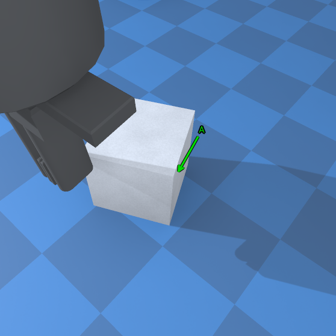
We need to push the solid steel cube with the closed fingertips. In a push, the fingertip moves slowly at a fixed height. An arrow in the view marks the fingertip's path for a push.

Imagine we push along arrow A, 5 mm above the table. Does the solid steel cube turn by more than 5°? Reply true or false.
true

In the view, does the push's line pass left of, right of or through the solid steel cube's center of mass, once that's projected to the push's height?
Right of it

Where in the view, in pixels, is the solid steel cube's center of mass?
[141, 160]

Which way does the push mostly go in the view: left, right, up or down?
down

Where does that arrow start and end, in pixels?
From [197, 137] to [178, 170]
